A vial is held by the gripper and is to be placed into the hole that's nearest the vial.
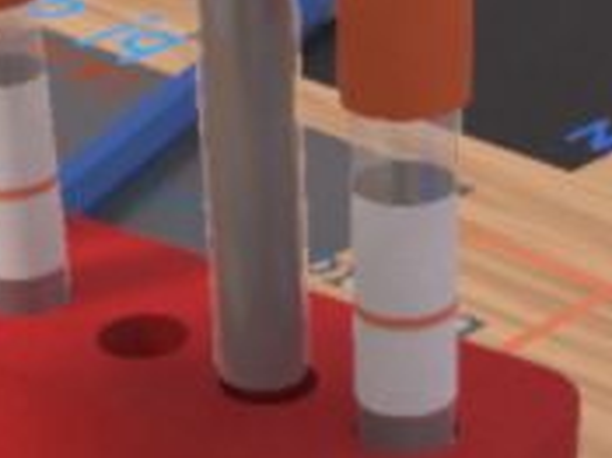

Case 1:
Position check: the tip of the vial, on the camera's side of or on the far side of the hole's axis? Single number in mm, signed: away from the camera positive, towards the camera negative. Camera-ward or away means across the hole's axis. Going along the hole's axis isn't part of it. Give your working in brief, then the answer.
Tip at (263, 369), hole at (268, 380)
Gap along the axis ≈ 1.6 mm
Pushed straight in, it lands at (264, 383)
Its miss has a component of 2.5 px towards the camera
Scale that way ≈ 4.97 px/mm
Offset = 2.5 / 4.97 = 0.5 mm
Answer: -0.5
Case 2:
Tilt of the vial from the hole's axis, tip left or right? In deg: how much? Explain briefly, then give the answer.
Tip at (263, 369)
30 mm back along its center line: (248, 76)
If it were straight, that would be at (248, 76)
The difference has a component of 0.0 px right
At about 11.08 px/mm, that's 0.0 / 11.08 = 0.0 mm
Its rear end leans asin(0.0 / 30) = 0° that way
Answer: 0°
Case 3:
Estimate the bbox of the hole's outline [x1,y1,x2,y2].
[219, 356, 318, 405]
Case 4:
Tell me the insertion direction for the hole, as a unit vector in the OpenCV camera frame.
[0.05, 0.80, 0.60]
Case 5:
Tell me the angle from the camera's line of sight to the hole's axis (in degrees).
61°
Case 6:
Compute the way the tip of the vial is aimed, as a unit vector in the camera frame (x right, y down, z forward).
[0.05, 0.80, 0.60]
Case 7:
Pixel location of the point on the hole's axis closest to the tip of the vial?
(267, 366)
